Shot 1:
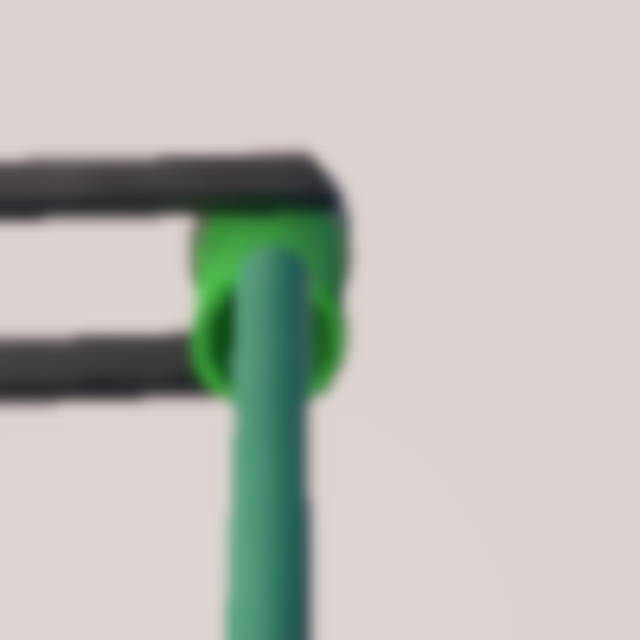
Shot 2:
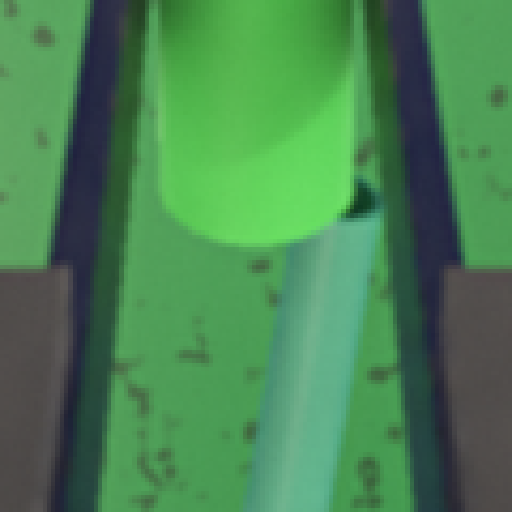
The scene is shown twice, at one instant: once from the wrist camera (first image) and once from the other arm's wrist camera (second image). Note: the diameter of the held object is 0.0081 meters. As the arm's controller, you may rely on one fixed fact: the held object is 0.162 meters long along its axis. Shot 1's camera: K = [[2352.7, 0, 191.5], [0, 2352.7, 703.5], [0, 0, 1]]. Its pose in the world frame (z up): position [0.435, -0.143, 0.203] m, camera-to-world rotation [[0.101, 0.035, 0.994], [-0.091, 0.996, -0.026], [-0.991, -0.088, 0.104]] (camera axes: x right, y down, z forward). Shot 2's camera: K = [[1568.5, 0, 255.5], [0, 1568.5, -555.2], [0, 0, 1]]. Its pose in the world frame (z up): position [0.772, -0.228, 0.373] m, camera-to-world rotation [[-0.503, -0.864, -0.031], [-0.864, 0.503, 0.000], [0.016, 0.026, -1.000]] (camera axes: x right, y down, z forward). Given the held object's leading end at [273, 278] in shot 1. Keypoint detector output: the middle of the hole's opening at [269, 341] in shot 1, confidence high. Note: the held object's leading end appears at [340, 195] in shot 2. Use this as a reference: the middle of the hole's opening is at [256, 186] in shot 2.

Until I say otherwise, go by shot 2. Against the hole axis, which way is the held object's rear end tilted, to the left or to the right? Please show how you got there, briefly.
Tip at [340, 195]
20 mm back along its center line: [307, 385]
If it were straight, that would be at [338, 388]
The difference has a component of 31.4 px to the left
At about 10.36 px/mm, that's 31.4 / 10.36 = 3.0 mm
Its rear end leans asin(3.0 / 20) = 9° that way, so its tip points to the right
Answer: left
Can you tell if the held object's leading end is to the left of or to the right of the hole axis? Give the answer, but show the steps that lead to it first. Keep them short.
Tip at [340, 195], hole at [256, 186]
Gap along the axis ≈ 1.0 mm
Pushed straight in, it lands at [340, 185]
Its miss has a component of 84.2 px to the right
Scale that way ≈ 10.55 px/mm
Offset = 84.2 / 10.55 = 8.0 mm
Answer: right
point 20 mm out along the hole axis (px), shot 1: [269, 404]
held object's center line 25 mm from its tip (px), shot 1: [272, 386]
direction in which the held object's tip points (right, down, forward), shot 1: [0.03, -0.60, 0.80]
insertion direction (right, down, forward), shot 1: [0.03, -0.48, 0.88]
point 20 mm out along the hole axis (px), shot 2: [256, 379]
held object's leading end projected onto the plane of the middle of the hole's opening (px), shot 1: [273, 275]
